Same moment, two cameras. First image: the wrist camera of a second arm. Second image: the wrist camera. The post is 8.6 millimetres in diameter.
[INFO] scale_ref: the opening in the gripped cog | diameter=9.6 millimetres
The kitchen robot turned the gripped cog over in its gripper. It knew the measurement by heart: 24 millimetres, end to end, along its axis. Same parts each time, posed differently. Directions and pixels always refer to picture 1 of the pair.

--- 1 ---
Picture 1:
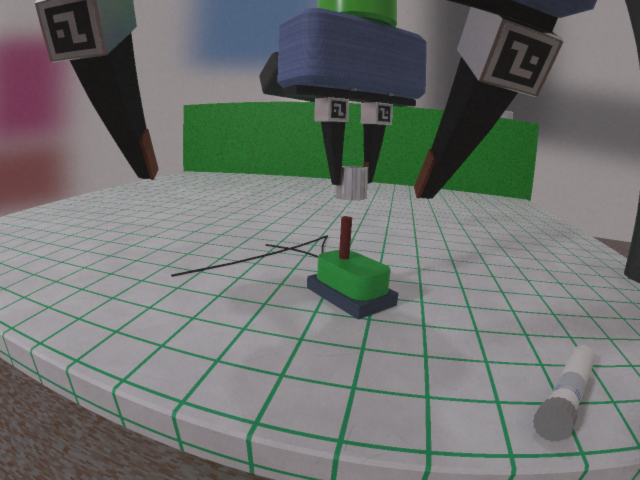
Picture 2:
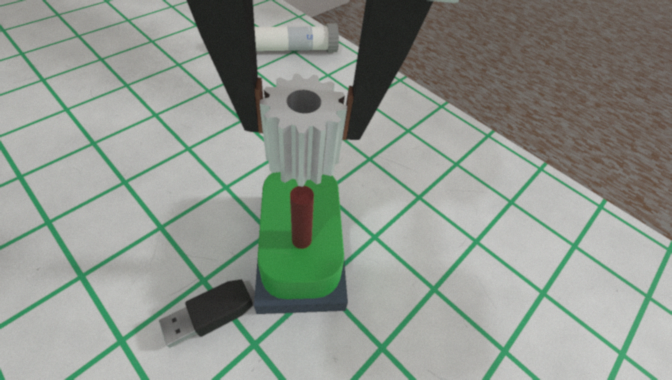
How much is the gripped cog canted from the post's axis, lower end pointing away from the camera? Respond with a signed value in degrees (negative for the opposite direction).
-1.3

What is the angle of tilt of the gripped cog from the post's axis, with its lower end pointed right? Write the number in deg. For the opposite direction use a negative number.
2.0

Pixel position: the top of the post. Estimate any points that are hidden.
(346, 217)

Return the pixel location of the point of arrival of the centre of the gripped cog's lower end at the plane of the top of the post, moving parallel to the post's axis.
(349, 218)

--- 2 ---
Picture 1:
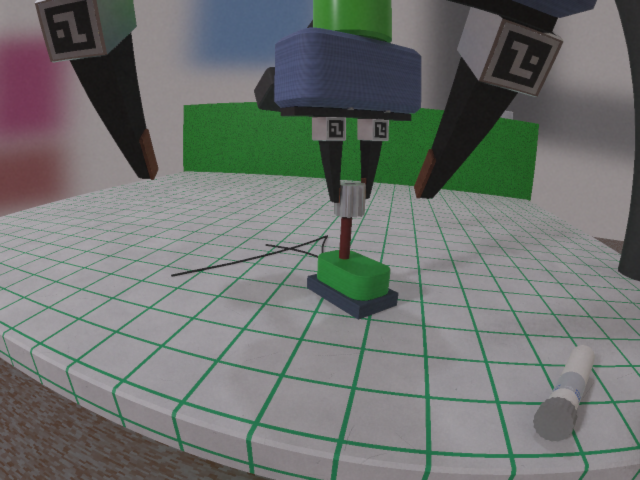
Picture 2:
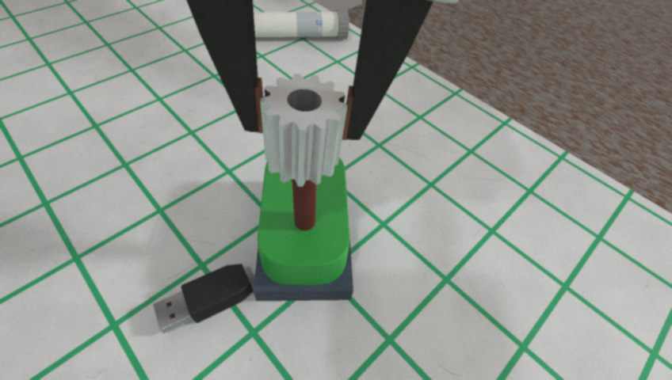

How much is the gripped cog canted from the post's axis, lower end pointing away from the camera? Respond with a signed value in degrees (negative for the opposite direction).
1.0

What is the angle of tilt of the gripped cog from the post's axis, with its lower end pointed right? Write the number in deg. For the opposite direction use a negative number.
2.1

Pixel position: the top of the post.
(346, 217)

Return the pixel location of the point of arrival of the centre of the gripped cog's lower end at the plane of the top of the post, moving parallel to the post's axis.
(349, 217)

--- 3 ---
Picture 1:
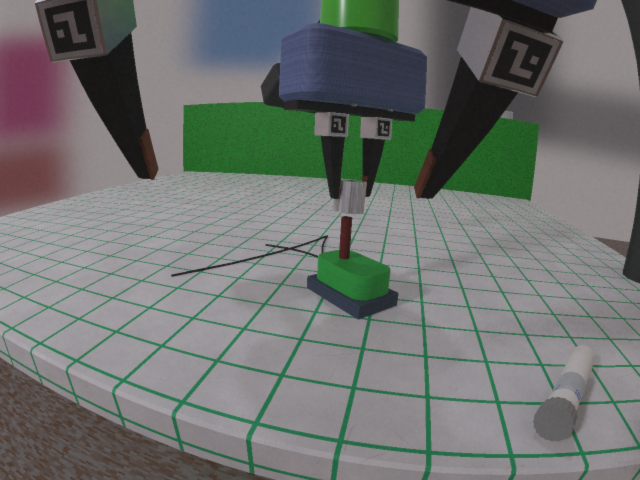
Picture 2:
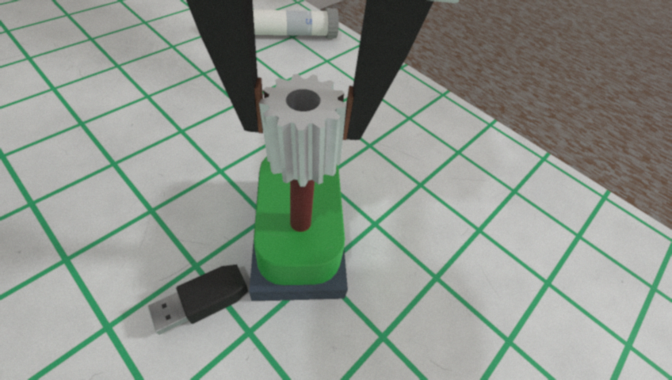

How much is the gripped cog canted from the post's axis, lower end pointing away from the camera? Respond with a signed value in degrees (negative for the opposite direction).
-1.6

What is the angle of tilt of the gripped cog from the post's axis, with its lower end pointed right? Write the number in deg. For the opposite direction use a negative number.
-2.0

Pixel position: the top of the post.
(346, 217)

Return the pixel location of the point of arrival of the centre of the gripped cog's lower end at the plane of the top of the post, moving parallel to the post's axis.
(347, 217)

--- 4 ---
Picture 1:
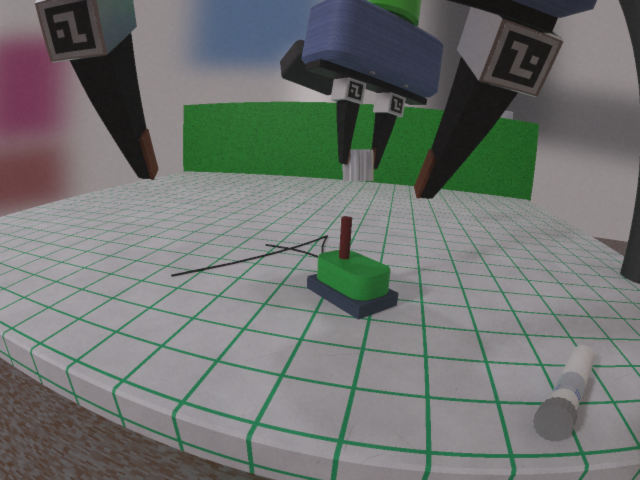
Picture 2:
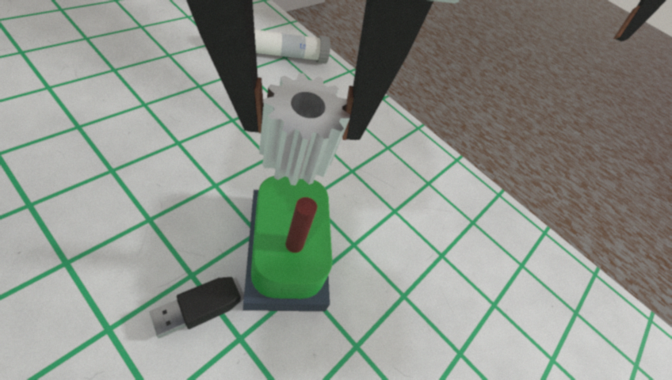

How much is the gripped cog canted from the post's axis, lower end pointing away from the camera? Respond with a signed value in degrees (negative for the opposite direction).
-5.1

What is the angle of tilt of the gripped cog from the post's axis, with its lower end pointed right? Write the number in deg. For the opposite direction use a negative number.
4.0

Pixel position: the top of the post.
(346, 217)

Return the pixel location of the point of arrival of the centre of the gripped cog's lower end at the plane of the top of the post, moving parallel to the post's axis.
(355, 216)
